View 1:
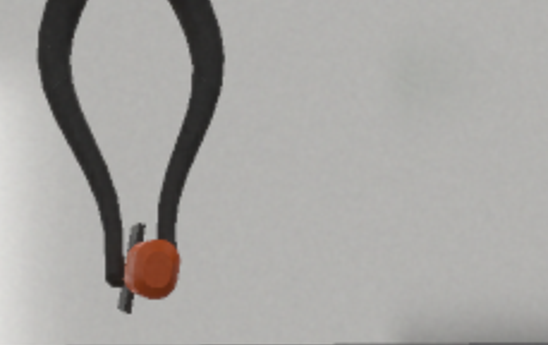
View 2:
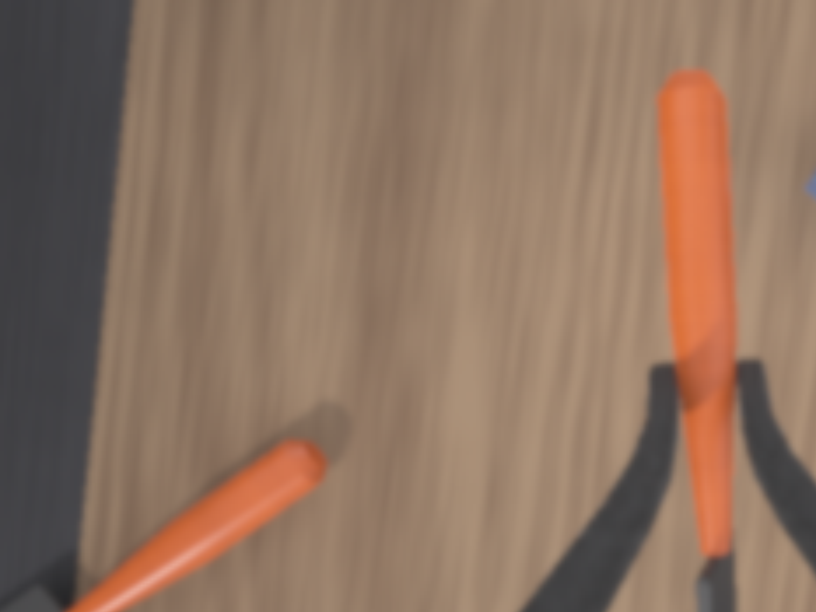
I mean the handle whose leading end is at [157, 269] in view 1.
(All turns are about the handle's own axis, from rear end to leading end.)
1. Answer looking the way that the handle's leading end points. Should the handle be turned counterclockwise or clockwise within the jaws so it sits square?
clockwise

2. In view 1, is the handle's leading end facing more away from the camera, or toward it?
toward
